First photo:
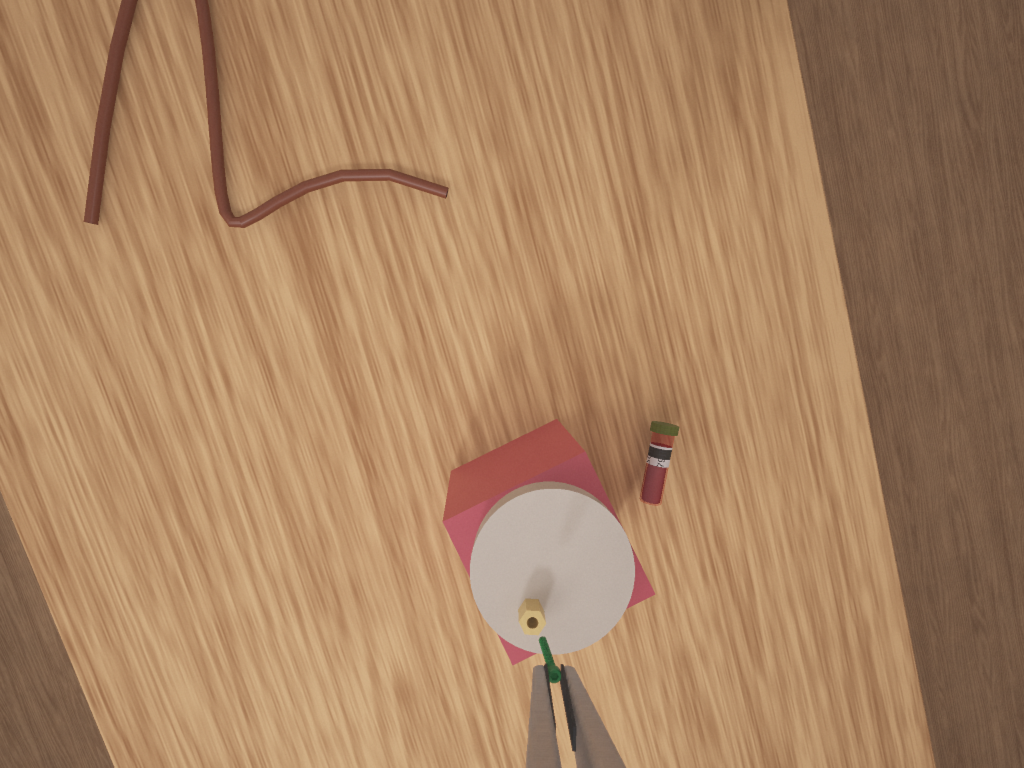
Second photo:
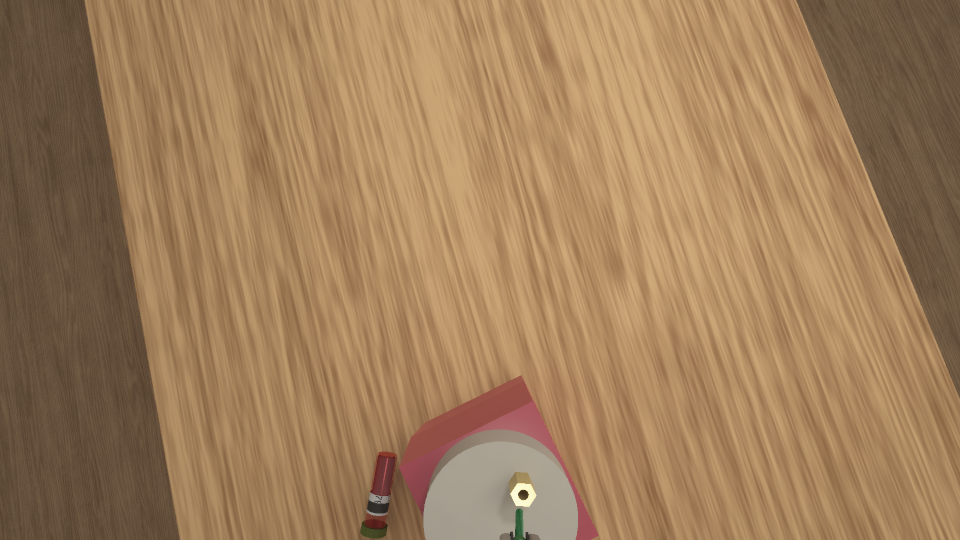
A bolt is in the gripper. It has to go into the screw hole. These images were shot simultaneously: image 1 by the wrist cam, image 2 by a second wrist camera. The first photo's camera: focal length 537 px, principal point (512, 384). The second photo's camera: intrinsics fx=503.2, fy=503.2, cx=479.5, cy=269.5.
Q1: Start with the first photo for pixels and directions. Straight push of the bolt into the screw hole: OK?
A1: Not yet. Swing the bolt's rear end 5° left, pivoting on its tip. Move the bolt 3.0 mm left. Then slide it straight in.
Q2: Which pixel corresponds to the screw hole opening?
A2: (532, 622)
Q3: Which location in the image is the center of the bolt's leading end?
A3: (542, 640)
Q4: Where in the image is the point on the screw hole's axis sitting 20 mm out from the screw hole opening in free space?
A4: (535, 647)
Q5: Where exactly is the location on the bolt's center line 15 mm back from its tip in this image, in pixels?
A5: (549, 660)
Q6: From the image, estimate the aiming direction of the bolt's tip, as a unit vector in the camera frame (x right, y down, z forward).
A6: [-0.10, 0.01, 1.00]
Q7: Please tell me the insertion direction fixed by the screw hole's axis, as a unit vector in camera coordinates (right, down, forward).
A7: [-0.01, 0.01, 1.00]
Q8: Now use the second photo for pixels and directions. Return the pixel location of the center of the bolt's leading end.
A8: (519, 511)
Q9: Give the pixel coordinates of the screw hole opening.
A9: (523, 494)
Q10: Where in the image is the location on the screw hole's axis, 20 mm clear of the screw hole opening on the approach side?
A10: (528, 517)
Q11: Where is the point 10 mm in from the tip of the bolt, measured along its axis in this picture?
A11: (519, 524)
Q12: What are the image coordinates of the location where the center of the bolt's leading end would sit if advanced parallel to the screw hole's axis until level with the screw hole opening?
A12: (516, 495)
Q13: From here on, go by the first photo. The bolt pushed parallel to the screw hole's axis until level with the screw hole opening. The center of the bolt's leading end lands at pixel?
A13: (540, 622)
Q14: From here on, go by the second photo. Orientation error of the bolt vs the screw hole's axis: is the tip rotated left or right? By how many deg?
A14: 5° right
